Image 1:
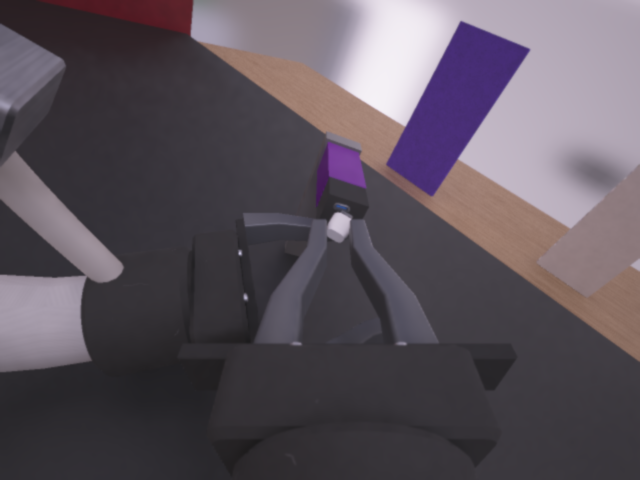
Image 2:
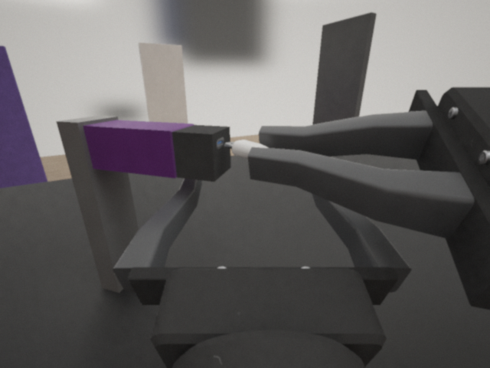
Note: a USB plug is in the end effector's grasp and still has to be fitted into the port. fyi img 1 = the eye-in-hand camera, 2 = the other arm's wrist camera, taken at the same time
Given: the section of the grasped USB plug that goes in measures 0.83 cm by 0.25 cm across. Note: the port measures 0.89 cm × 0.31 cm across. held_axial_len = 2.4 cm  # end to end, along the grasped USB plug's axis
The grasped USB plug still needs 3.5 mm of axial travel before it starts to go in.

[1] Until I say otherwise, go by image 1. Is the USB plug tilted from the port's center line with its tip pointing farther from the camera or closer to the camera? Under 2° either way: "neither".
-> farther

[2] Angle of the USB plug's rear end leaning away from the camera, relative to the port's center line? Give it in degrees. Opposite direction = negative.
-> -4

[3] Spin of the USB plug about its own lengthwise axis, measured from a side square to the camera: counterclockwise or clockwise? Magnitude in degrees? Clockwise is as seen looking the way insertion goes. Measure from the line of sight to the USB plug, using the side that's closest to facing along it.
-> clockwise, 2°

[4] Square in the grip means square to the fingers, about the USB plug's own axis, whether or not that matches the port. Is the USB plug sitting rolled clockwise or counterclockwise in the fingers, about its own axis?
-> clockwise

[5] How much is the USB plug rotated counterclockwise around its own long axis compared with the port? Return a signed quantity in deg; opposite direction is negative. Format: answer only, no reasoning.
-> -3

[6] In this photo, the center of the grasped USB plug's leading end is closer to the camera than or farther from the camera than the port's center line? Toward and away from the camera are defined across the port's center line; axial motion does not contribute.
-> farther

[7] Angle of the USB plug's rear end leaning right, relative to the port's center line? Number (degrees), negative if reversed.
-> -19
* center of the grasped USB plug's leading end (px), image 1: (346, 214)
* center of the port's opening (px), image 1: (341, 207)
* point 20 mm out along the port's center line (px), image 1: (343, 226)
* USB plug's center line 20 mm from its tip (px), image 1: (337, 231)
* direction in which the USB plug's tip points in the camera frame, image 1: [0.33, -0.56, 0.76]
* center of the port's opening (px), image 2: (220, 143)
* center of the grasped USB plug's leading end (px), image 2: (228, 144)
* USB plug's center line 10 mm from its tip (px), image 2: (243, 148)
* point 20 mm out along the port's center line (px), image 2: (255, 145)
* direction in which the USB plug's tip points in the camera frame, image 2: [-0.81, -0.30, 0.51]
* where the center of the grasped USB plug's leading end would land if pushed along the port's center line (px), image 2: (222, 143)
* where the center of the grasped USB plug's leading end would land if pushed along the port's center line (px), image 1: (346, 211)

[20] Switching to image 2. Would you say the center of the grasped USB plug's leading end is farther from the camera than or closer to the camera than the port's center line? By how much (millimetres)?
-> farther, 3.9 mm

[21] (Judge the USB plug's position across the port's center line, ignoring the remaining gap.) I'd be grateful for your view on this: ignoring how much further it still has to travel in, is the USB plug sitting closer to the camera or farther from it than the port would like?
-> farther
